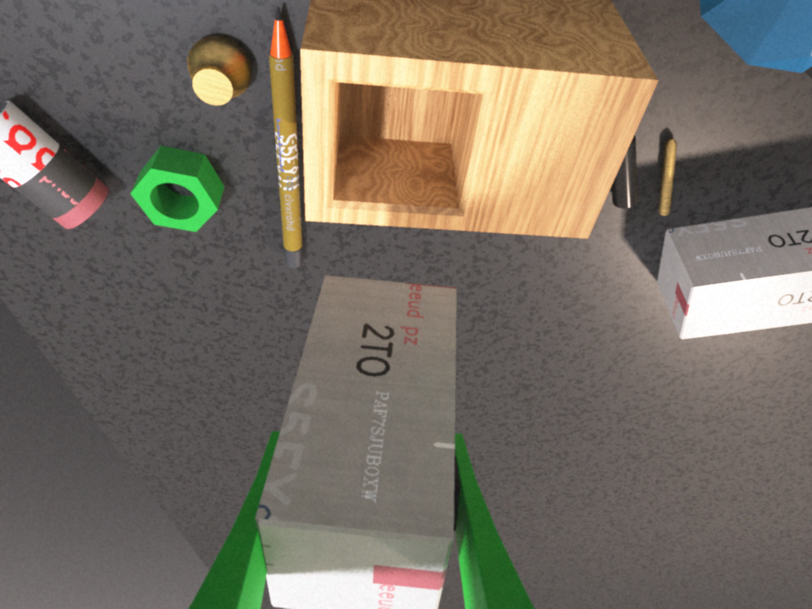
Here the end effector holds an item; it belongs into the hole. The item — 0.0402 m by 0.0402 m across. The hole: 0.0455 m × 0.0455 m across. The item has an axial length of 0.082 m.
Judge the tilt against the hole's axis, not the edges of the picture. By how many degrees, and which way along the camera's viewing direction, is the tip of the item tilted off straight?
8° away from the camera
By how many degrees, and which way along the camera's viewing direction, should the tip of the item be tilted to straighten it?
8° toward the camera
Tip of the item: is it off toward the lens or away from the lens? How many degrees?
Away from the lens, 8°
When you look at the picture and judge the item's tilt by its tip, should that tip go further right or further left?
The tip should go further left.
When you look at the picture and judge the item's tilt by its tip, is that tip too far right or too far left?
The tip is too far right.
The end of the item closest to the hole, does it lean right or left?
It leans right.
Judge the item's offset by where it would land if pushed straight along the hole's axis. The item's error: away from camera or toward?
Away from the camera.
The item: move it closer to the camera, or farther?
Closer
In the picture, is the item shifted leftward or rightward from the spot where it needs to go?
It's shifted leftward.
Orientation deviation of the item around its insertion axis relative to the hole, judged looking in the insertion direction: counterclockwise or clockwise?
counterclockwise
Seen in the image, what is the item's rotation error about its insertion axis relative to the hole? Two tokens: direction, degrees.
anticlockwise 2
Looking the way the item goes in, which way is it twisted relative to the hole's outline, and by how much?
Counterclockwise, 2°
